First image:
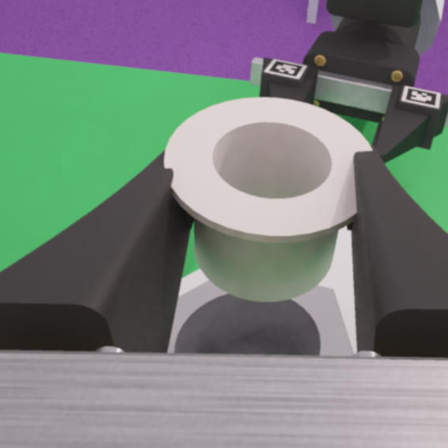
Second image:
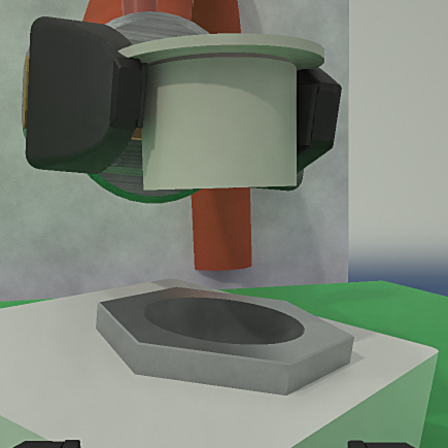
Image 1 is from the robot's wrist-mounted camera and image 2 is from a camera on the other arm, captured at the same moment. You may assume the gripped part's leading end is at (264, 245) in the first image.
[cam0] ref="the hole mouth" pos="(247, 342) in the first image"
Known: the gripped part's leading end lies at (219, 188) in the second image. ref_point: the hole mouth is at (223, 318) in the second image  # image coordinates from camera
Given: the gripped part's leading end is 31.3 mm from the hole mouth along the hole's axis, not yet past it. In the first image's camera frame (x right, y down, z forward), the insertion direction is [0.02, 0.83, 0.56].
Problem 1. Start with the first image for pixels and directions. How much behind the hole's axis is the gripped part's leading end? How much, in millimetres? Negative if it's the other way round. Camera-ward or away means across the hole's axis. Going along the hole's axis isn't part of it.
+2.9
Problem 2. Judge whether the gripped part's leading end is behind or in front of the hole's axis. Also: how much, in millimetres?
behind, 2.9 mm
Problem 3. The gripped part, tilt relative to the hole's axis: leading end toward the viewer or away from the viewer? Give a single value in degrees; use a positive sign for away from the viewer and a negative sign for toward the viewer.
+7
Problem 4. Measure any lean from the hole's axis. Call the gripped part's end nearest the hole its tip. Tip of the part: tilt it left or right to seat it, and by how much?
Right by 5°
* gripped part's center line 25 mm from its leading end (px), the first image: (271, 167)
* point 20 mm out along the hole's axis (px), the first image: (243, 289)
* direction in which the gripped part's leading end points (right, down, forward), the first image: [-0.09, 0.76, 0.64]
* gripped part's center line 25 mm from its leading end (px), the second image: (217, 71)
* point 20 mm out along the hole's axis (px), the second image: (233, 236)
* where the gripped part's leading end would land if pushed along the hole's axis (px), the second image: (204, 321)
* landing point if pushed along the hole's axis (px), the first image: (269, 332)
